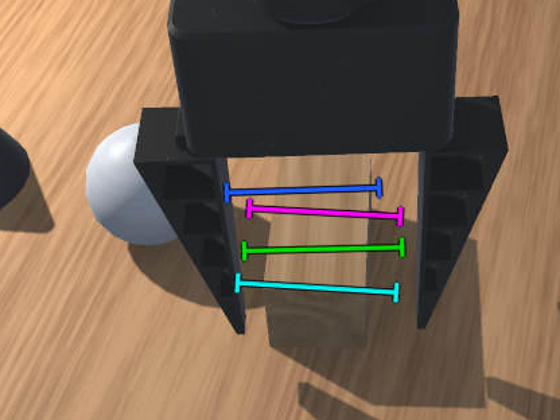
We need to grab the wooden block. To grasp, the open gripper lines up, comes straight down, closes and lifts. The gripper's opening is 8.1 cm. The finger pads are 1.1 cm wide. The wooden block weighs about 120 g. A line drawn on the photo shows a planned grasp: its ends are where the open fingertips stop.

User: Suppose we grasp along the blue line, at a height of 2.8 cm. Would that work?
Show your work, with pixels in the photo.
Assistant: Open fingertips: [226, 192] and [379, 187]
Way in: clear.
The fingers overlap it by 1.7 cm from their tips.
Width at the pads: 4.8 cm
Once gripped, the pads press on it head-on.
Weight: about 120 g
Center of mass: [321, 244], 3.5 cm horizontally from the middle of where it's gripped
The pads can hold that.
Answer: Yes.
